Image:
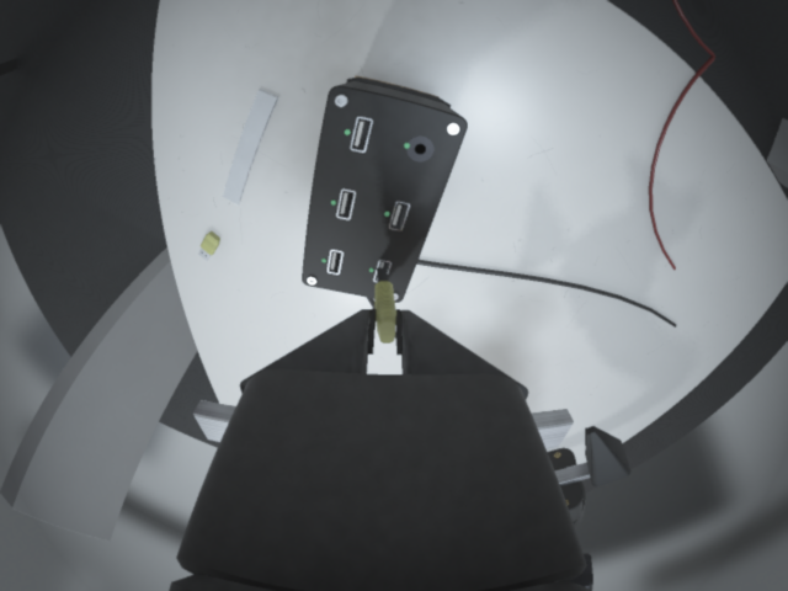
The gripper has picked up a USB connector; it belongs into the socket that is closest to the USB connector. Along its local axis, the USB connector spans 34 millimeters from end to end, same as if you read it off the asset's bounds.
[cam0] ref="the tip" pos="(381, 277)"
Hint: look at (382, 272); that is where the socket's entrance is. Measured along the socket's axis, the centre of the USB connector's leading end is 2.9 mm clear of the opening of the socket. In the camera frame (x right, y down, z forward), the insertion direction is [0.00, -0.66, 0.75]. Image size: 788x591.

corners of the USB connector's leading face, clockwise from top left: (376, 267), (386, 267), (386, 286), (376, 287)
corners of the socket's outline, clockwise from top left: (380, 260), (390, 262), (384, 282), (374, 280)
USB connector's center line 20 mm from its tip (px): (384, 308)
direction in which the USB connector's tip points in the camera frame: [-0.10, -0.68, 0.72]
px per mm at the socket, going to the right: 2.1
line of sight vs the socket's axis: 37°
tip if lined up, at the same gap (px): (382, 275)
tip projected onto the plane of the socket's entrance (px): (381, 273)

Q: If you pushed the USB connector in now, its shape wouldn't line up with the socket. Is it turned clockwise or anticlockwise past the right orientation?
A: It's turned anticlockwise past it.

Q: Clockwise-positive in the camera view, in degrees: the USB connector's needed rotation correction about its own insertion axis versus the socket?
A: 13°

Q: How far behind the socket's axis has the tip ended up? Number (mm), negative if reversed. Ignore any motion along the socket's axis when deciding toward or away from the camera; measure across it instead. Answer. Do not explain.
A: 0.9

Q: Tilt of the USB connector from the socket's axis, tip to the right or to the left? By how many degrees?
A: left, 6°

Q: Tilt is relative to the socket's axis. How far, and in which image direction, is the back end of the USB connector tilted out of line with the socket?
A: 6° to the right

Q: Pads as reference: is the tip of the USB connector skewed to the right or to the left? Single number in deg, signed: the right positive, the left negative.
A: -6
